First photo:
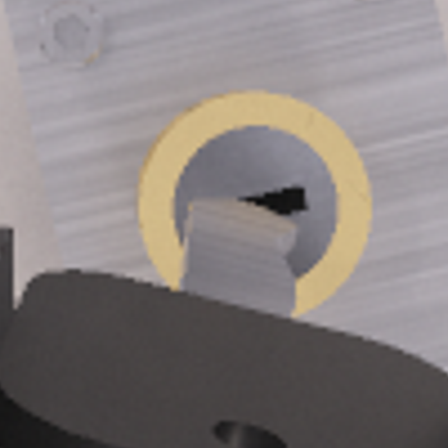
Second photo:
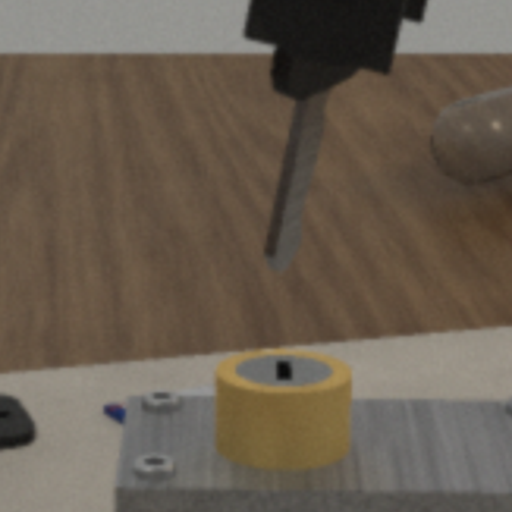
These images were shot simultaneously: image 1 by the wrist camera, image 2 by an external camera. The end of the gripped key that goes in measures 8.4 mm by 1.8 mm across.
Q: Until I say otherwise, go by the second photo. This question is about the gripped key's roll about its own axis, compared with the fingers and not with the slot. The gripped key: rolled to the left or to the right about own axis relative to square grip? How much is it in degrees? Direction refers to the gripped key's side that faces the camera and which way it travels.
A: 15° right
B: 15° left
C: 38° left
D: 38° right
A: B
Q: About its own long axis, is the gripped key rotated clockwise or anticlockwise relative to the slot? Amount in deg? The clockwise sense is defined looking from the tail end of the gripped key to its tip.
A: Clockwise, 28°
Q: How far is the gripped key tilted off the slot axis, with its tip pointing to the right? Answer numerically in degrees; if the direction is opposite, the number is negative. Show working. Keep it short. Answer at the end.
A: Tip at [278, 267]
20 mm back along its center line: [305, 138]
If it were straight, that would be at [281, 131]
The difference has a component of 24.9 px to the right
At about 7.11 px/mm, that's 24.9 / 7.11 = 3.5 mm
Its tail end leans asin(3.5 / 20) = 10° that way, so its tip points to the left
So: -10
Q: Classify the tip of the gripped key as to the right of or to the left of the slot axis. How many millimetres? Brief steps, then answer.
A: Tip at [278, 267], slot at [283, 370]
Gap along the axis ≈ 16.3 mm
Pushed straight in, it lands at [276, 375]
Its miss has a component of 7.8 px to the left
Scale that way ≈ 6.81 px/mm
Offset = 7.8 / 6.81 = 1.1 mm
So: Left, 1.1 mm
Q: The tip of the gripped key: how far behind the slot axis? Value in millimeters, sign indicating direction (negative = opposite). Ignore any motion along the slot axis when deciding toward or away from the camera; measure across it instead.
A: -2.1
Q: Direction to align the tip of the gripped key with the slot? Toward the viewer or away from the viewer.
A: Away
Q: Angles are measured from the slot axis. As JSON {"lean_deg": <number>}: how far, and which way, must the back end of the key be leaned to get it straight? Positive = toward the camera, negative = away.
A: {"lean_deg": -7}
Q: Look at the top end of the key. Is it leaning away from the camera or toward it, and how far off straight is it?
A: Toward the camera, 7 degrees
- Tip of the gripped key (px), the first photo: [243, 213]
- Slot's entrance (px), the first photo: [255, 208]
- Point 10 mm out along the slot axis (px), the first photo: [266, 216]
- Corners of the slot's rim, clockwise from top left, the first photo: [203, 207], [302, 184], [308, 209], [209, 232]
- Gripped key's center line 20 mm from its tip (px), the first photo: [243, 291]
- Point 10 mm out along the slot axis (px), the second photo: [285, 305]
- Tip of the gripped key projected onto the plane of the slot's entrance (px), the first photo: [229, 200]
